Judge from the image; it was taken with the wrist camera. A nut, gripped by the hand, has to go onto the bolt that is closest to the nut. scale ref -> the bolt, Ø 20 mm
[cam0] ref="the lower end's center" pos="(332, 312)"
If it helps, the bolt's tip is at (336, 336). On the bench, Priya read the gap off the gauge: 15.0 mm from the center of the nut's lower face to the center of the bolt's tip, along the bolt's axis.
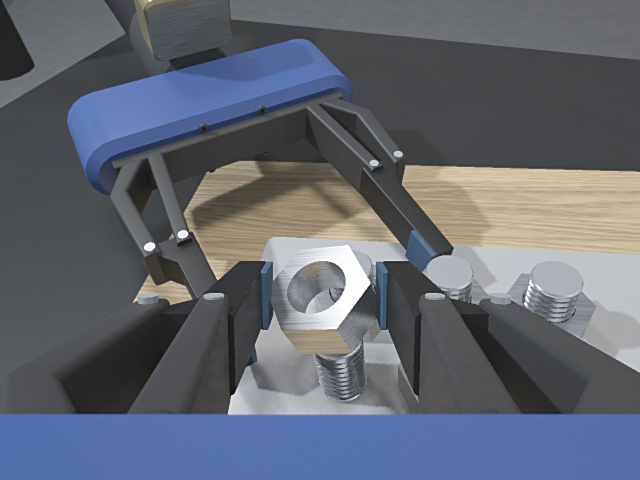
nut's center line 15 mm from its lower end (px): (318, 289)
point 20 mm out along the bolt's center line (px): (331, 303)
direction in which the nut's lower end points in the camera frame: [0.32, 0.61, 0.73]
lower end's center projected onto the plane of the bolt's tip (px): (335, 336)

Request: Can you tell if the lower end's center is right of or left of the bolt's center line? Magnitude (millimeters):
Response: left, 0.3 mm

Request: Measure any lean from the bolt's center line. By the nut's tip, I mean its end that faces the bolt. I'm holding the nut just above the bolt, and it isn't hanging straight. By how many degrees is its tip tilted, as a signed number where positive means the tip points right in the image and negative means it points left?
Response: 14°

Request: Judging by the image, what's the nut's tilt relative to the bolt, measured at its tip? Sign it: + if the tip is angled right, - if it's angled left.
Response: 14°

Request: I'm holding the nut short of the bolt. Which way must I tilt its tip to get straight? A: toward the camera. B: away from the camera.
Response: A

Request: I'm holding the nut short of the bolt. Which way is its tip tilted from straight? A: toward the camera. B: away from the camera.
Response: B

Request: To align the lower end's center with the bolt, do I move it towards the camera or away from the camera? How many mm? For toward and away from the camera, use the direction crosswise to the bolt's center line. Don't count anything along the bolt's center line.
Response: 0.0 mm
